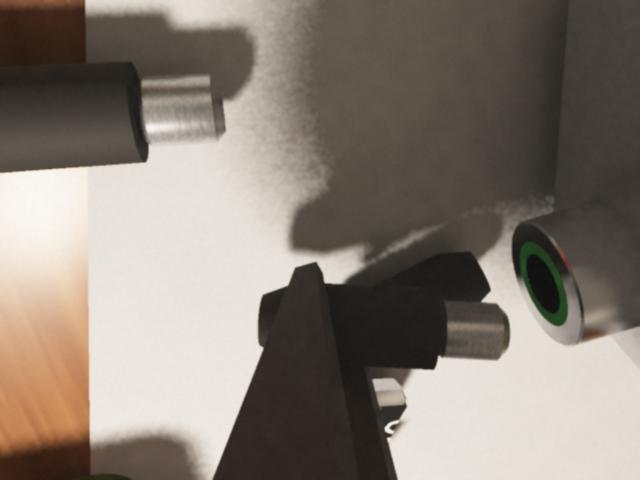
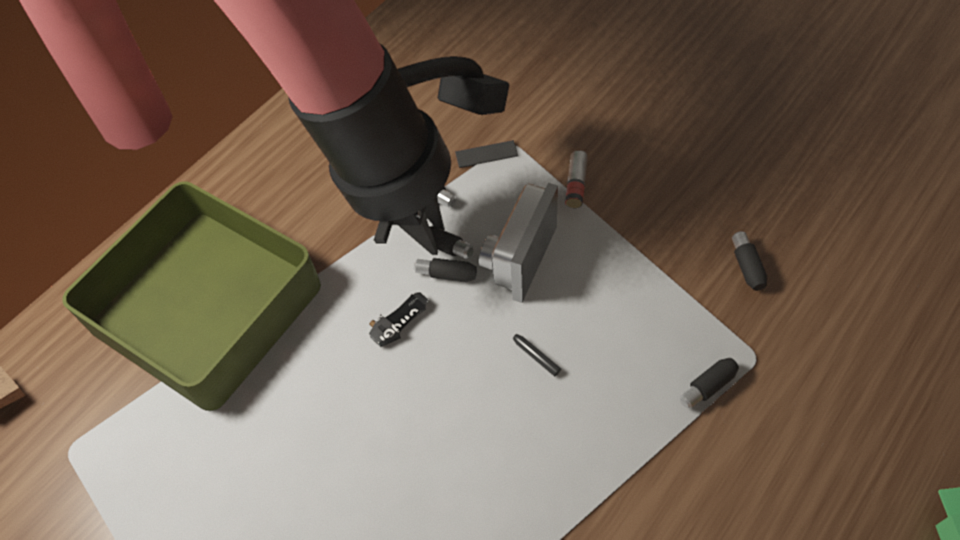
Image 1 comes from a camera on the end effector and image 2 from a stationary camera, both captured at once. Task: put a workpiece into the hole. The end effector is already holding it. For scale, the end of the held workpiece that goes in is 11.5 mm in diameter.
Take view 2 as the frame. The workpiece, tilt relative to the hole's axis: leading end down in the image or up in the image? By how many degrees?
4° down
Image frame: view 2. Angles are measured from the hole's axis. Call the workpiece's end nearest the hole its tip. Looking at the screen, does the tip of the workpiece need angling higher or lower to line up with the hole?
Higher
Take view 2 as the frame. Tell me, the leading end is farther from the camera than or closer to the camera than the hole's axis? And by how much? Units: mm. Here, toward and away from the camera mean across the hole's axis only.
6.0 mm closer
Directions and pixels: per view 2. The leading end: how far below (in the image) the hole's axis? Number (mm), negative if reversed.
5.2
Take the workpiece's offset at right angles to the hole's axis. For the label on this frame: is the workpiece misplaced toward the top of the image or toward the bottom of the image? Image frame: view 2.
Bottom
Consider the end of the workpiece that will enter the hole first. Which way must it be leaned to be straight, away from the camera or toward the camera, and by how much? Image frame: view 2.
Away from the camera, 19°
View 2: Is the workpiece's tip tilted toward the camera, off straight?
Yes.
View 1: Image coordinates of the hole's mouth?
(542, 283)
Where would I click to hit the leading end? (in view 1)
(503, 332)
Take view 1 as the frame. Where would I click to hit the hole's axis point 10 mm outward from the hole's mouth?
(493, 298)
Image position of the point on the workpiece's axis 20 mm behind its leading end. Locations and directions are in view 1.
(403, 327)
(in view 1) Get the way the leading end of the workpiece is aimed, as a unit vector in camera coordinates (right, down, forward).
[1.00, 0.04, -0.06]
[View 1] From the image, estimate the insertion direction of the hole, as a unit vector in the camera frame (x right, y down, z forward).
[0.96, -0.29, 0.01]
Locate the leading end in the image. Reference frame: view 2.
(470, 252)
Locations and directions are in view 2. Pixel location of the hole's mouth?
(485, 249)
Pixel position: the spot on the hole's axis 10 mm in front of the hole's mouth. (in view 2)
(473, 246)
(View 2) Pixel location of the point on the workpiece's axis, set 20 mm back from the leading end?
(450, 244)
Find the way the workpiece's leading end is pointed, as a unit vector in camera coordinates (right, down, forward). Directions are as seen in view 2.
[0.76, 0.32, -0.56]
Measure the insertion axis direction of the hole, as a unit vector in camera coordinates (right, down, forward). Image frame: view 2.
[0.92, 0.30, -0.26]
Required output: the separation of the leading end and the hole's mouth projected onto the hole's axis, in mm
9.1
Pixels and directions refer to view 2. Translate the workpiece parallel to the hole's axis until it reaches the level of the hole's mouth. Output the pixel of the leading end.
(481, 255)
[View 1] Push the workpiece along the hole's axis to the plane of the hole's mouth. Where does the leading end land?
(547, 318)
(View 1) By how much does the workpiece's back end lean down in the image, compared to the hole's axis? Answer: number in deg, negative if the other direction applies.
-19
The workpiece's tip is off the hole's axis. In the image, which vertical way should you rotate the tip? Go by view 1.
Up
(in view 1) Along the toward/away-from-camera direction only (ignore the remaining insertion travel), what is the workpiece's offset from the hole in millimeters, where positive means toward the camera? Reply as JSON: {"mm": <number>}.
{"mm": -4.3}
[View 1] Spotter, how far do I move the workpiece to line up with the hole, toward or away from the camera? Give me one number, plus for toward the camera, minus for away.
+4.3 mm
